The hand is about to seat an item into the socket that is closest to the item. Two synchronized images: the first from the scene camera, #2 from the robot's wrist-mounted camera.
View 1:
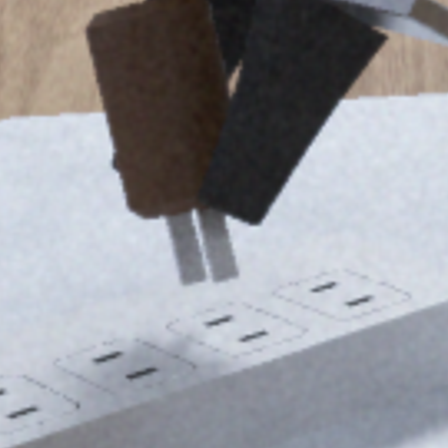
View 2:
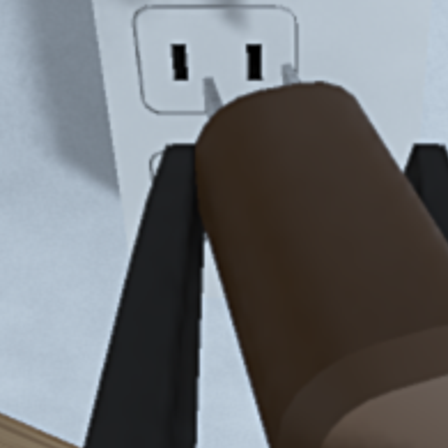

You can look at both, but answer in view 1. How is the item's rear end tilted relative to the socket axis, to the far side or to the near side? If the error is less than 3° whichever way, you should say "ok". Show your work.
If it were straight, the item would be seen about 70° from end-on
It's seen about 85° from end-on
Its rear end leans 85 - 70 = 15° to the far side, so its leading end points to the near side
Final answer: far side
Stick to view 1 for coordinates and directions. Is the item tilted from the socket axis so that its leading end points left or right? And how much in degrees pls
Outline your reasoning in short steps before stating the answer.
Leading end at (210, 282)
50 mm back along its center line: (157, 61)
If it were straight, that would be at (195, 63)
The difference has a component of 38.1 px left
At about 4.61 px/mm, that's 38.1 / 4.61 = 8.3 mm
Its rear end leans asin(8.3 / 50) = 10° that way, so its leading end points right
Final answer: 10° right
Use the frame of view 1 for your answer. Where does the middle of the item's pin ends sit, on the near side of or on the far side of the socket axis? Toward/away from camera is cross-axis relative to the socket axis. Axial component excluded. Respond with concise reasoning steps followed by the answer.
View 1: leading end at (210, 282), socket at (236, 328)
View 2: leading end at (247, 85), socket at (217, 62)
Let g be the gap along the axis, d the offset away from view 1's camera, and s the offset to the right in view 1
s ≈ -5.0 mm
In view 1 it looks 10.6 mm out along the axis: 0.93 g + 0.36 d = 10.6
In view 2 it looks 5.4 mm across the axis (right is positive): 0.91 d - 0.4 s = 5.4
Solving: g = 10.0 mm, d = 3.7 mm
Final answer: far side
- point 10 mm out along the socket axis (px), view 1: (233, 286)
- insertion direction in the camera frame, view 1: [0.08, 0.95, 0.29]
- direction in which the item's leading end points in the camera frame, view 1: [0.23, 0.97, 0.03]
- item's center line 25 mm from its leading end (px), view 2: (293, 188)
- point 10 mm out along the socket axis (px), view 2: (211, 96)
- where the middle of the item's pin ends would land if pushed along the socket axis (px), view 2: (251, 52)
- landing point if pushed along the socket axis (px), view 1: (213, 324)
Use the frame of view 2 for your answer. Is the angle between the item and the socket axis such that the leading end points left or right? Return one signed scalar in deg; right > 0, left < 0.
-18
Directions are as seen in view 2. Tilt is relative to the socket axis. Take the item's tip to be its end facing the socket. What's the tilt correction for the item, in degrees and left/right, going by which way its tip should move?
18° right
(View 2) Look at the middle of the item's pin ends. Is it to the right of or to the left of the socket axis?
right
